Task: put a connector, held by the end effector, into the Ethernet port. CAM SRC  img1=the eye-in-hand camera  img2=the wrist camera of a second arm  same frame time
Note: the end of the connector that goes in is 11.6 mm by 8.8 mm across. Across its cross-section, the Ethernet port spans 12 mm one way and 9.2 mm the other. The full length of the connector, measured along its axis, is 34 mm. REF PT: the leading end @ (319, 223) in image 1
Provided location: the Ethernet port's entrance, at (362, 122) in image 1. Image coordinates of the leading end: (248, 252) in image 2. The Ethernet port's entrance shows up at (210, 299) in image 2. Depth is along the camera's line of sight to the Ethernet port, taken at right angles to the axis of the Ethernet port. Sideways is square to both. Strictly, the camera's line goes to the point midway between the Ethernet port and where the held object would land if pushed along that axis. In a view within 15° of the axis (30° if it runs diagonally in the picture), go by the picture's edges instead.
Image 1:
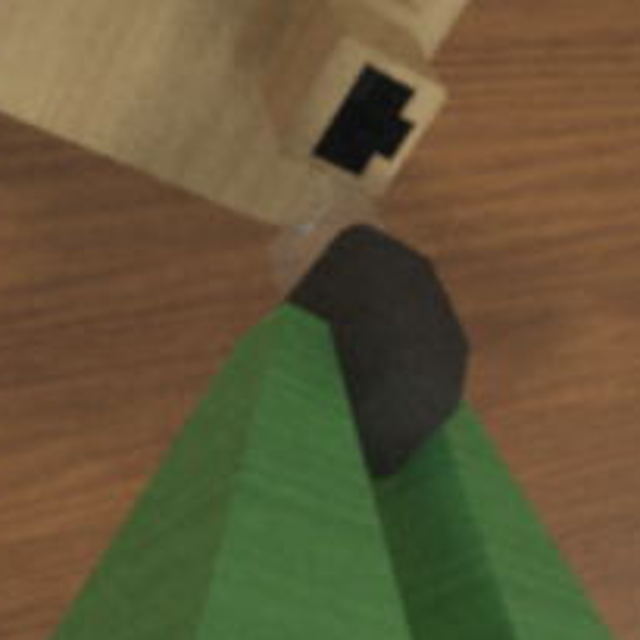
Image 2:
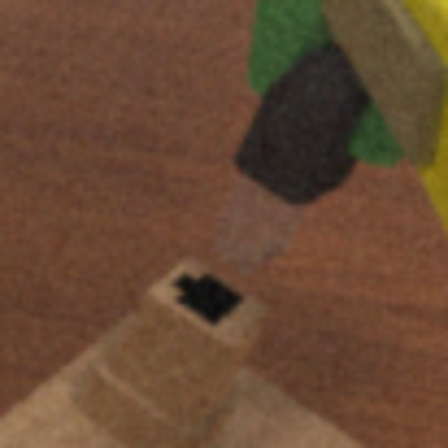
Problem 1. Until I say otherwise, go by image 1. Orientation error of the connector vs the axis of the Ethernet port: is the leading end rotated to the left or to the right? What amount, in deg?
0°
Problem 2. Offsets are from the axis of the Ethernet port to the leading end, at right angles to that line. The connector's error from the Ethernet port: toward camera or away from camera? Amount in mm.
Away from camera, 7.5 mm.
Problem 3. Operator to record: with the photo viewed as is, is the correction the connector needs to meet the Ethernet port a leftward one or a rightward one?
Rightward
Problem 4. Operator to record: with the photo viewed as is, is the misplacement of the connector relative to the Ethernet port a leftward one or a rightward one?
Leftward
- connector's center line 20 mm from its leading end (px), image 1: (356, 330)
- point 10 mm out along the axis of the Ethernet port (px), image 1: (383, 168)
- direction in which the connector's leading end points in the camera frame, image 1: [-0.22, -0.69, 0.69]
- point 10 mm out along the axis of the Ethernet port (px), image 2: (237, 246)
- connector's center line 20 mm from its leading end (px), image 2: (302, 146)
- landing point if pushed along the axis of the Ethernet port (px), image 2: (239, 271)
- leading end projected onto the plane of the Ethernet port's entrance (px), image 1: (313, 206)
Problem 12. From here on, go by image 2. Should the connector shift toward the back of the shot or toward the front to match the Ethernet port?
Toward the front
